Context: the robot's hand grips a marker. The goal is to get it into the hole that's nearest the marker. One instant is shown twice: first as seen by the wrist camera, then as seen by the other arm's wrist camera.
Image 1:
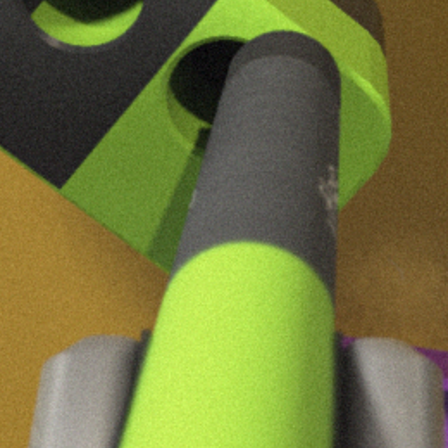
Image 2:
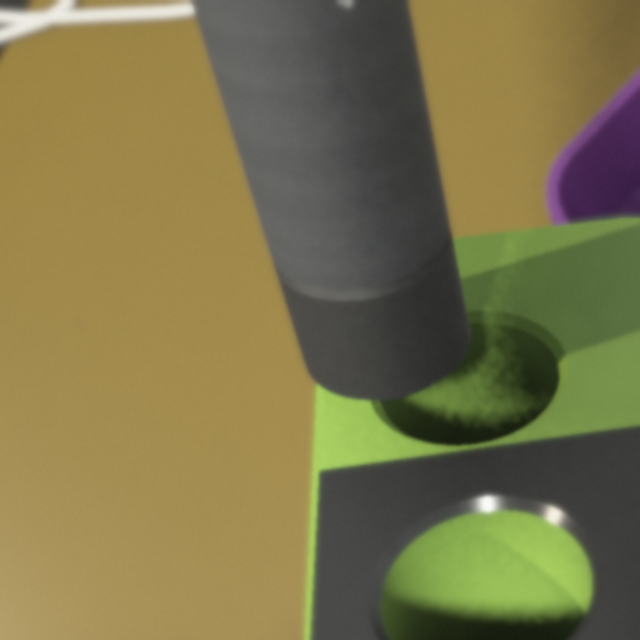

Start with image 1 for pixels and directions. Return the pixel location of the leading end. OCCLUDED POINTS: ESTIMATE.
[284, 82]
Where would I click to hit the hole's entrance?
[226, 100]
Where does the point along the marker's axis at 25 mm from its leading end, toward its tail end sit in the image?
[272, 161]
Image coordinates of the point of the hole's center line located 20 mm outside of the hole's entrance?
[209, 163]
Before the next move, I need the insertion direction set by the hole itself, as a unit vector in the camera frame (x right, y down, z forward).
[0.00, -0.30, 0.95]
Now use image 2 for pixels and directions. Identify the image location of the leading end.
[389, 352]
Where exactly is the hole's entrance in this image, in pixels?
[468, 374]
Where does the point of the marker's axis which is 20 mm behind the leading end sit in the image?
[337, 142]
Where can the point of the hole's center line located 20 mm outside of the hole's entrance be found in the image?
[428, 163]
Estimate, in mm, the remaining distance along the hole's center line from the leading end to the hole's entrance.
0.1 mm
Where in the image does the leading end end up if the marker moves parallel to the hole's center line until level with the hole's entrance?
[390, 353]
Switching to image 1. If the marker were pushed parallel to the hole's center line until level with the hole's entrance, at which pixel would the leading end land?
[284, 81]
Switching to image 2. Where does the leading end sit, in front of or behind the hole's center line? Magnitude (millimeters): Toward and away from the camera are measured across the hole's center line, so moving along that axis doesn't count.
4.5 mm behind
